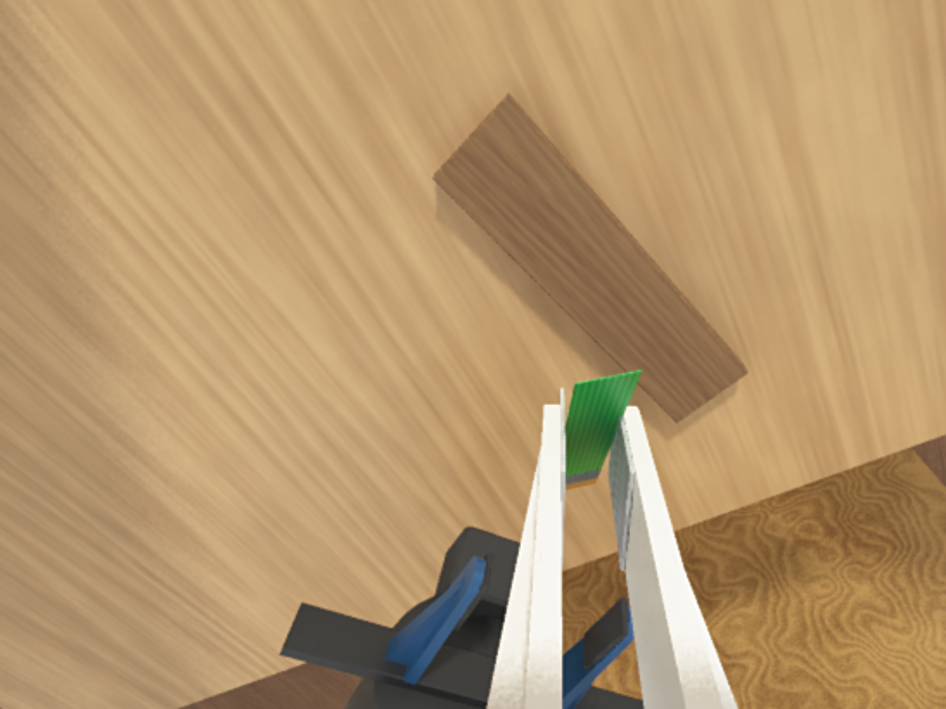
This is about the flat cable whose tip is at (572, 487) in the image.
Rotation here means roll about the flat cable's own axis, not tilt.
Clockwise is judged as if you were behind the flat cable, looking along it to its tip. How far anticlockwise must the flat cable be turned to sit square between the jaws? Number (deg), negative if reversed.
-16

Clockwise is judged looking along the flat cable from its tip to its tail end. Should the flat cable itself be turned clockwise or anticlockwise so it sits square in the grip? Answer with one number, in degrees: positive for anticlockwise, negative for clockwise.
16

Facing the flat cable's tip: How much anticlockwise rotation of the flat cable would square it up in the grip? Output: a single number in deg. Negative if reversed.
16
